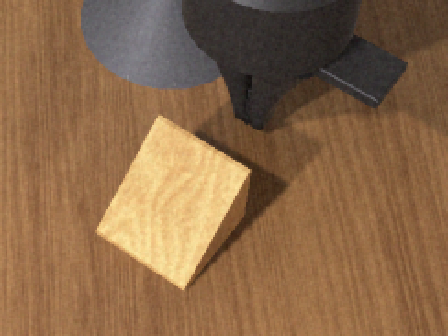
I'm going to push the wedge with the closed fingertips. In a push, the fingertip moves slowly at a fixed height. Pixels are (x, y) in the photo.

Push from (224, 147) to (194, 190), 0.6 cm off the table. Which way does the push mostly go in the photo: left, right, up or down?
down

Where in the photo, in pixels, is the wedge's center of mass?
(180, 198)

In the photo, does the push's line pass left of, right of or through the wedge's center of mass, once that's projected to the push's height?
Through it

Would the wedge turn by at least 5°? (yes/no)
no
